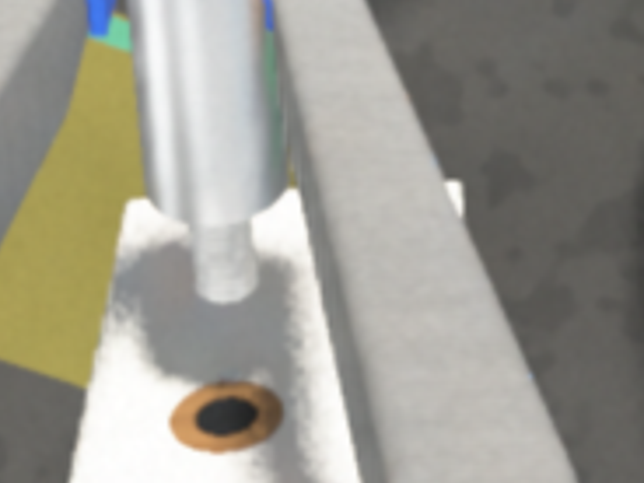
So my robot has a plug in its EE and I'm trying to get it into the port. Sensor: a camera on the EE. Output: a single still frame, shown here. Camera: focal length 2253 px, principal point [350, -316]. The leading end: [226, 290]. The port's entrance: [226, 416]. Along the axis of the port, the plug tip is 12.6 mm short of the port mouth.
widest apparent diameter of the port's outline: 66 px
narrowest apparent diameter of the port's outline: 40 px
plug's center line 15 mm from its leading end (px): [214, 143]
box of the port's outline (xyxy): [193, 396, 258, 437]
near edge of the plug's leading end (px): [228, 303]
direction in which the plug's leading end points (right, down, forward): [0.05, 0.93, 0.36]
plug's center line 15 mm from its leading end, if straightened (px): [209, 139]
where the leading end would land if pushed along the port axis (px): [240, 410]
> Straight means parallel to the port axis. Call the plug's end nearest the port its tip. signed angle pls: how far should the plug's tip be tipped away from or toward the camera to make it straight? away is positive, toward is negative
-3°
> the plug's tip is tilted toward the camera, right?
no
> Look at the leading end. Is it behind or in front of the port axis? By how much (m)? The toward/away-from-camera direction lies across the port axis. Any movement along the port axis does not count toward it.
behind, 0.0005 m
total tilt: 3 deg
